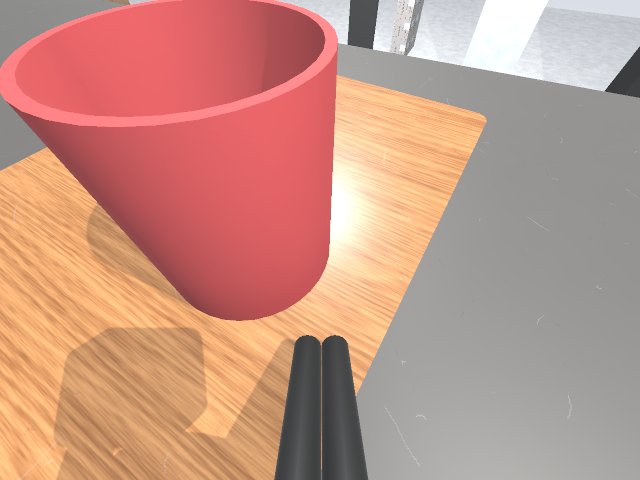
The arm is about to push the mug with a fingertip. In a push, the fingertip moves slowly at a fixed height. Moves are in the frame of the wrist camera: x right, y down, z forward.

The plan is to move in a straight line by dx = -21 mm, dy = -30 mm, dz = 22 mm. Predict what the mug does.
It slides along with almost no turn.
